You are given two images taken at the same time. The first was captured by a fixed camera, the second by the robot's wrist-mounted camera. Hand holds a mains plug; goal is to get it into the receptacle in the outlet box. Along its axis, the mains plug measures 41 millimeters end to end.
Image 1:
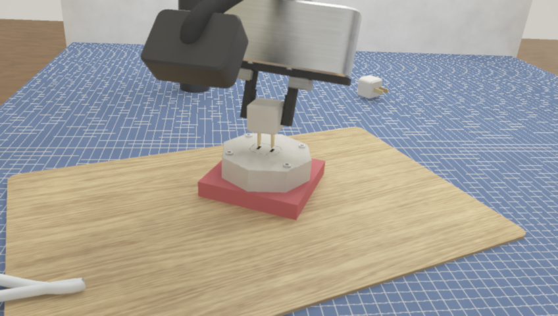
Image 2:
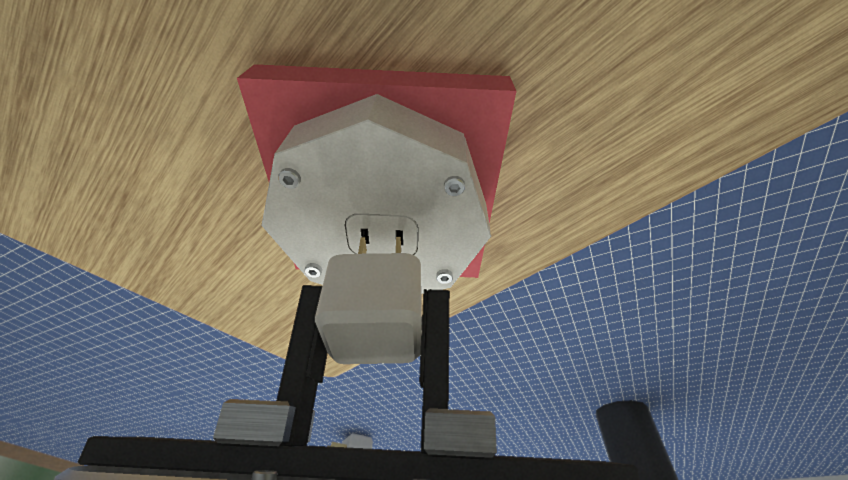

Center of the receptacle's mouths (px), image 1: (265, 149)
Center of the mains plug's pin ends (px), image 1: (265, 146)
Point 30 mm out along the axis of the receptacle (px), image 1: (267, 117)
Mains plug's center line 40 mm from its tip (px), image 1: (266, 103)
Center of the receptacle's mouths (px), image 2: (382, 237)
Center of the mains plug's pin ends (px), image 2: (381, 242)
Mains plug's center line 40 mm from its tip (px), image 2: (371, 342)
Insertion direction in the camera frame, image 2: [0.03, -0.67, 0.74]
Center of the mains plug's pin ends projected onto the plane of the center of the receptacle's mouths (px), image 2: (382, 237)
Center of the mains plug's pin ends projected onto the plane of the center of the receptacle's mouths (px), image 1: (265, 148)
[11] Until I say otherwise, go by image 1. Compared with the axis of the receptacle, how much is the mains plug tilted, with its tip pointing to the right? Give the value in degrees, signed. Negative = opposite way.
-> 2
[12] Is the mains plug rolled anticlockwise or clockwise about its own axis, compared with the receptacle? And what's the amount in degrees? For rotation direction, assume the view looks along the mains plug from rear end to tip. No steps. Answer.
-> Anticlockwise, 2°
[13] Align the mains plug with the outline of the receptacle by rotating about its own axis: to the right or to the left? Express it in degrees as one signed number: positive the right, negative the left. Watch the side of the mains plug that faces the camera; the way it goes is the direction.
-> -2
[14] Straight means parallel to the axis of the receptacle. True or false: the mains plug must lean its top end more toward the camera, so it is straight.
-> True
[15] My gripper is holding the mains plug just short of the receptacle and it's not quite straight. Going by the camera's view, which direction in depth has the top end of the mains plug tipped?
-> Away from the camera
